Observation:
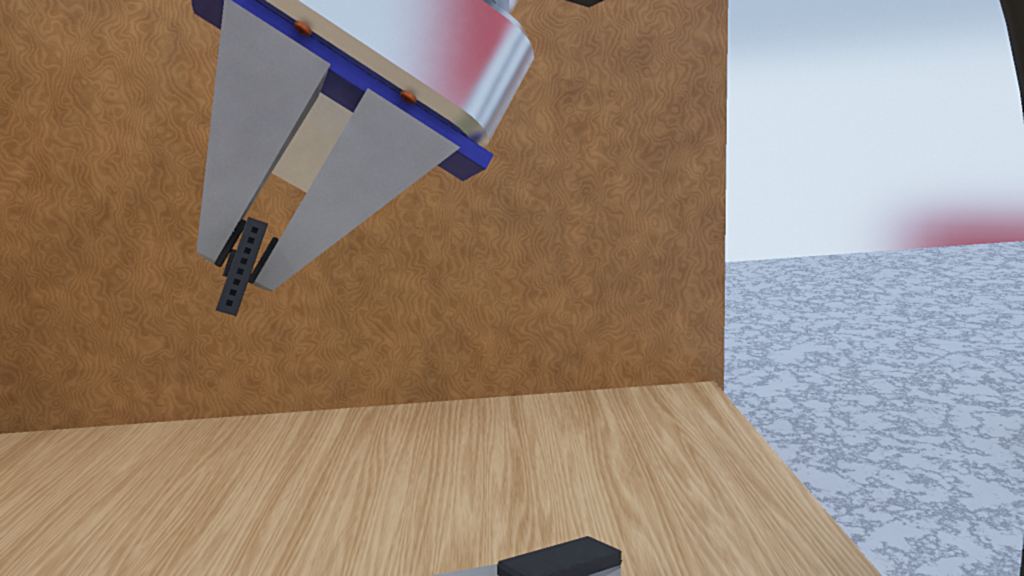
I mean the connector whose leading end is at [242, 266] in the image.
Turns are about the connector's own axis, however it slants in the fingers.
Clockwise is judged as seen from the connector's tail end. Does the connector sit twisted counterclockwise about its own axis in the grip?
No
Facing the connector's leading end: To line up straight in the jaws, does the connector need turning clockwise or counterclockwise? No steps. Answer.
Clockwise
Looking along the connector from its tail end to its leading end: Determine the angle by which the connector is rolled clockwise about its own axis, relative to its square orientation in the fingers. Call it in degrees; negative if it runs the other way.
11
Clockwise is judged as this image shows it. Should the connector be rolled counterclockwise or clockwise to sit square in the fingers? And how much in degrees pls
11° clockwise
